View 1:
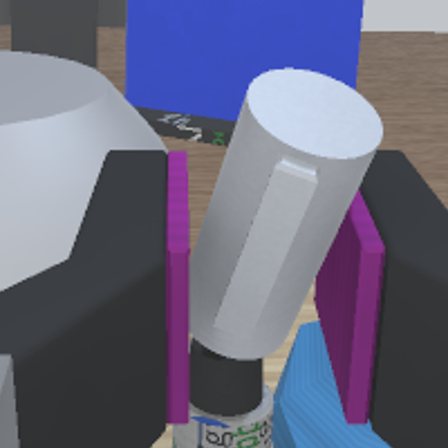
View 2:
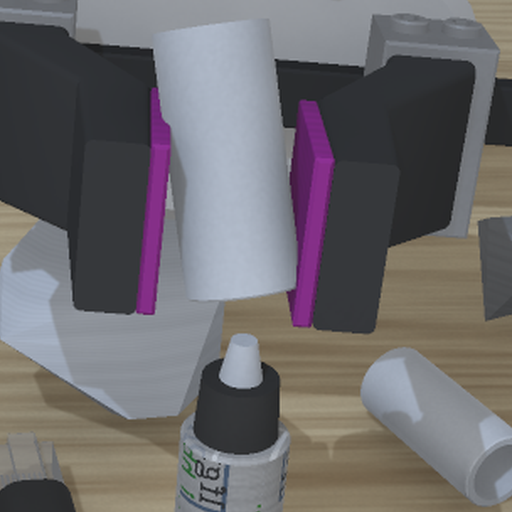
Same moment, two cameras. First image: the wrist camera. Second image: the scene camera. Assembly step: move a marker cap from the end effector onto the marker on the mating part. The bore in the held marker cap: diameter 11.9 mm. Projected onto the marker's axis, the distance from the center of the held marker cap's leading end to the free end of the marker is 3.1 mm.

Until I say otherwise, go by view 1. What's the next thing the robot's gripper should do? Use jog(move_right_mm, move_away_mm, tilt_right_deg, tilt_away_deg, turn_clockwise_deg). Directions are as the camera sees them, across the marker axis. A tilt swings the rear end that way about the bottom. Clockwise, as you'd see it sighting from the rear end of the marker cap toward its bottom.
jog(-0.7, 7.0, -13, 21, 0)
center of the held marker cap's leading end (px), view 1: [233, 312]
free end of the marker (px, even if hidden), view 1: [228, 307]
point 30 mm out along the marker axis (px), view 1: [240, 101]
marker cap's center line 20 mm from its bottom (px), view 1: [277, 204]
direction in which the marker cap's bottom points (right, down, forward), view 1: [-0.22, 0.77, 0.60]
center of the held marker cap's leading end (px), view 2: [243, 292]
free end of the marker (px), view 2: [244, 340]
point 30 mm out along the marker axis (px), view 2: [265, 121]
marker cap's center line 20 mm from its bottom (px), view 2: [224, 138]
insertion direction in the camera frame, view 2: [-0.05, 0.87, 0.49]
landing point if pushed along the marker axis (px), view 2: [242, 313]
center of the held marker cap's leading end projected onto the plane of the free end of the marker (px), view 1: [232, 333]
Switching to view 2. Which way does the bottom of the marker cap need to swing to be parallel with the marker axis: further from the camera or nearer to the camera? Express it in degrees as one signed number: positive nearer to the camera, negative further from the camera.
-21
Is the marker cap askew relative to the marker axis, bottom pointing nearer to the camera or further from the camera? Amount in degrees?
21° nearer
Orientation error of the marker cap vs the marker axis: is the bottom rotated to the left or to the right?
right
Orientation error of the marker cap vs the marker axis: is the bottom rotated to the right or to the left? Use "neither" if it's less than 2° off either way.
right
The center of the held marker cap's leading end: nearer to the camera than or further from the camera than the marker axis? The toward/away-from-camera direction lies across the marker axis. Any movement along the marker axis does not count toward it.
further
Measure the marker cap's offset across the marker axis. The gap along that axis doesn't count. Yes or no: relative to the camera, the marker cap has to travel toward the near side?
Yes
